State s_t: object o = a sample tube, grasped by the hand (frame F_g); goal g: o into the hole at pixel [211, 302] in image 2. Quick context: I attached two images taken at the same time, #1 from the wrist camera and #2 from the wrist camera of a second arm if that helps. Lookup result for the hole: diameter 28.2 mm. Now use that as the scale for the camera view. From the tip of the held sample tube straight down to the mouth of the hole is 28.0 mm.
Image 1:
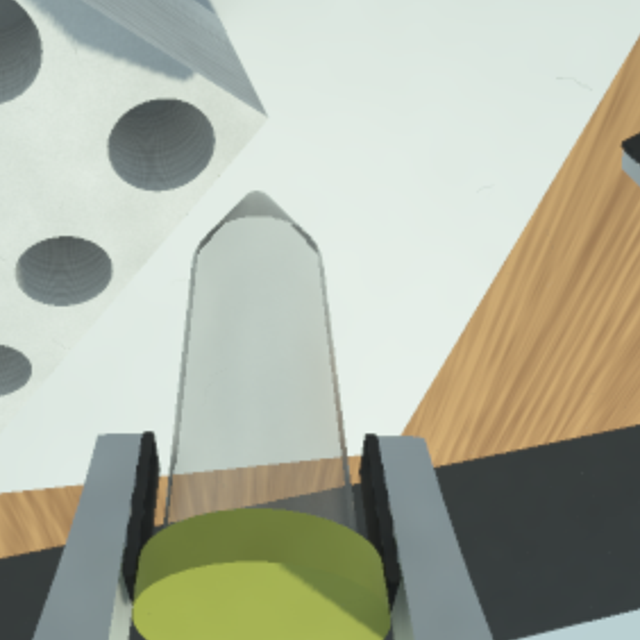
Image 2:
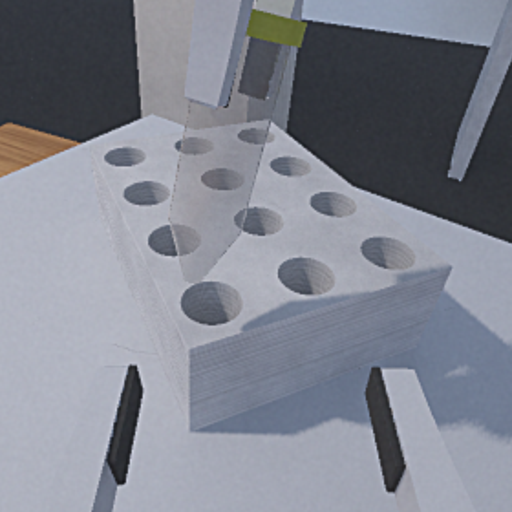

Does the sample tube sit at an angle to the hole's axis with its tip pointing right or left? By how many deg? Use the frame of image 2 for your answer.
10.5° left

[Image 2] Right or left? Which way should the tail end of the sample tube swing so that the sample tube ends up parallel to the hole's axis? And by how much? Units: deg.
10.5° left

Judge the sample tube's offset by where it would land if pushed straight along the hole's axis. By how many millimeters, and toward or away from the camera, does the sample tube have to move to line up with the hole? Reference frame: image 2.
16.1 mm away from the camera.

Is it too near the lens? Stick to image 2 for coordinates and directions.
Yes

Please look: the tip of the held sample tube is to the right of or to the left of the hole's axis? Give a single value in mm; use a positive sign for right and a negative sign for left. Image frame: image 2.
-8.3

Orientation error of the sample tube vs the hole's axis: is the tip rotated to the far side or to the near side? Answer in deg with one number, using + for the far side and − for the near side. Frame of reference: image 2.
-10.6

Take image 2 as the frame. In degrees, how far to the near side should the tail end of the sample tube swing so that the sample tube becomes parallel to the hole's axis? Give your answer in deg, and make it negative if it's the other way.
+10.6
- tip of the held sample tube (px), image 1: (256, 203)
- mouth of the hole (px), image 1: (162, 147)
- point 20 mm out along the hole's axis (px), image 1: (174, 193)
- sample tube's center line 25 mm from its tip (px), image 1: (257, 272)
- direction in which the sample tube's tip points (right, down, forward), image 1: [0.05, -0.65, 0.76]
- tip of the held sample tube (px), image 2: (192, 279)
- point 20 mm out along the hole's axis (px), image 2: (213, 268)
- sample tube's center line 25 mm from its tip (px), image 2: (205, 221)
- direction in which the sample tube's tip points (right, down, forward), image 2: [-0.22, 0.86, 0.46]
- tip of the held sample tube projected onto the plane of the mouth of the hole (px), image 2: (192, 328)
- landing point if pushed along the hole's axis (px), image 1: (230, 137)
